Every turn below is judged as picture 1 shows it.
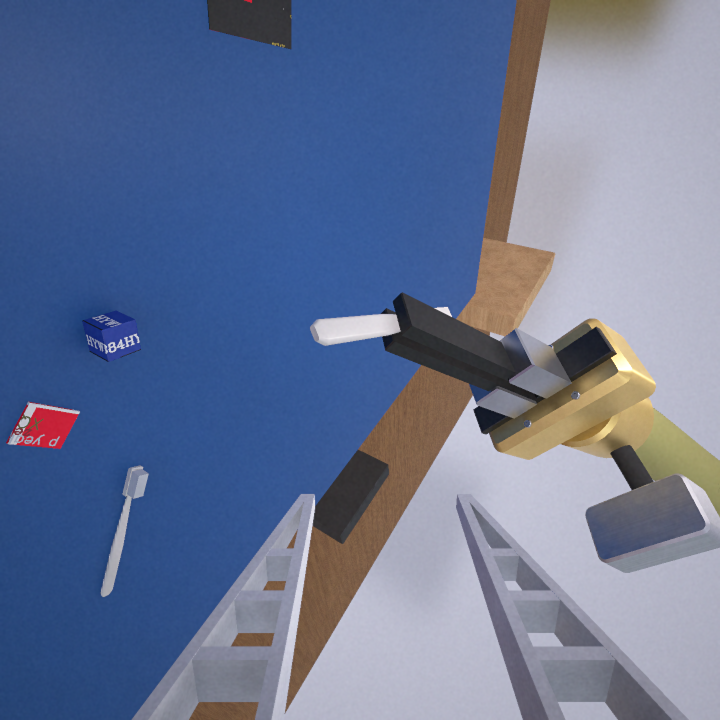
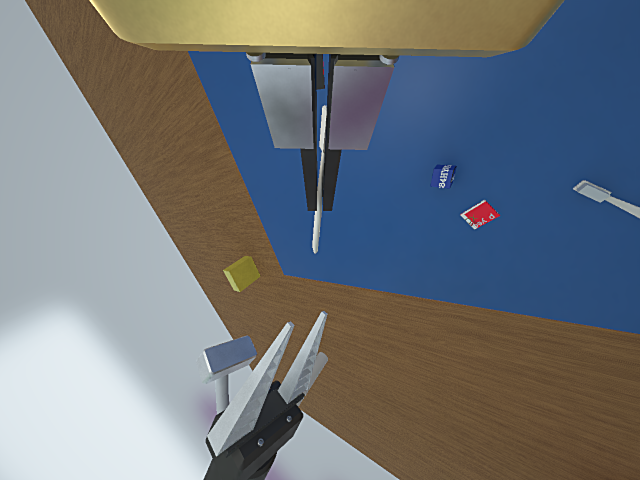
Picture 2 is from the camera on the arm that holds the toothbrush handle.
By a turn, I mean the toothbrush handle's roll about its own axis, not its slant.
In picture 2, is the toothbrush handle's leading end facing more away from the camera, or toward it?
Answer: Away

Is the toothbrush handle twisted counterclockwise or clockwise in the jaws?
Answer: Clockwise

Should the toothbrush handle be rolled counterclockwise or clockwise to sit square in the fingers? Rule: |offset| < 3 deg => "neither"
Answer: Counterclockwise

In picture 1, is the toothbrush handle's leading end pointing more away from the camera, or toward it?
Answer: Toward
